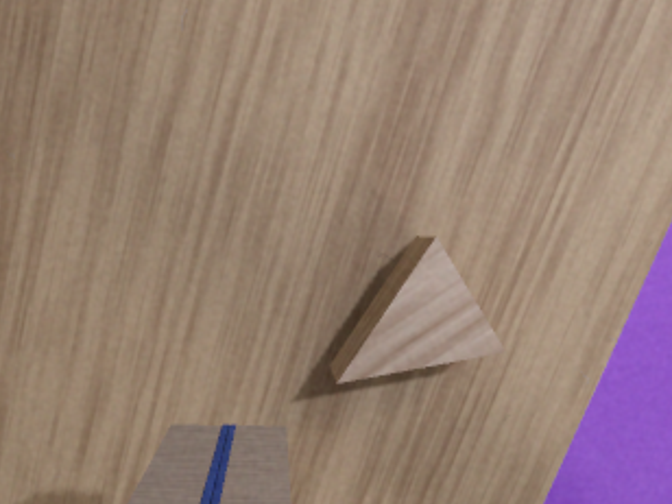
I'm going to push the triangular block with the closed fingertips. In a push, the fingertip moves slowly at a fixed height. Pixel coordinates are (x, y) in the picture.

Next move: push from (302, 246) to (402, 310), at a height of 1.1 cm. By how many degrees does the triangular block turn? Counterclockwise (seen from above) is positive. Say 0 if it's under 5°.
0
